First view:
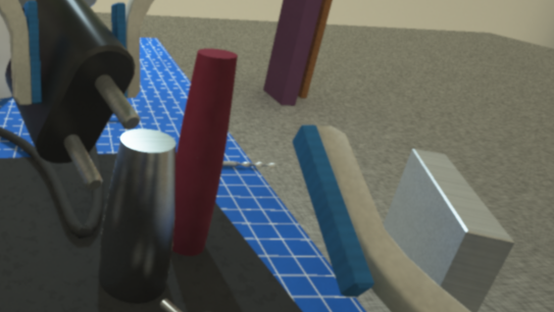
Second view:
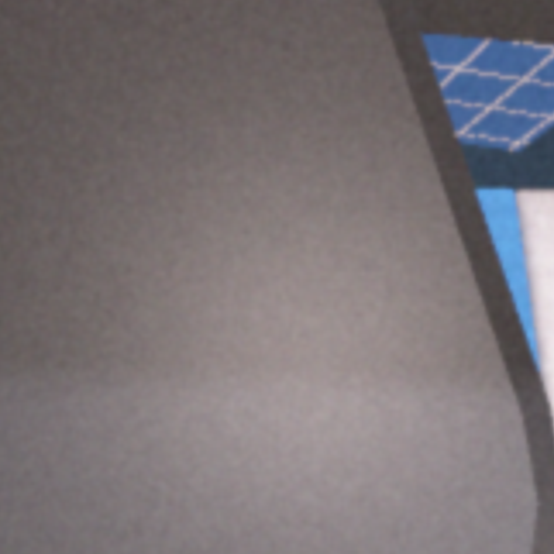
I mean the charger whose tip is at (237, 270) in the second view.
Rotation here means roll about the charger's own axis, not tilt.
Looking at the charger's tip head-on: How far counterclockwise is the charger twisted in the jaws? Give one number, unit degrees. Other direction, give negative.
-18
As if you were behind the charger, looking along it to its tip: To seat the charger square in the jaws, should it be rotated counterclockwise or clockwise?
Clockwise
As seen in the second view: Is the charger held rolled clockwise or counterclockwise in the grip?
Counterclockwise
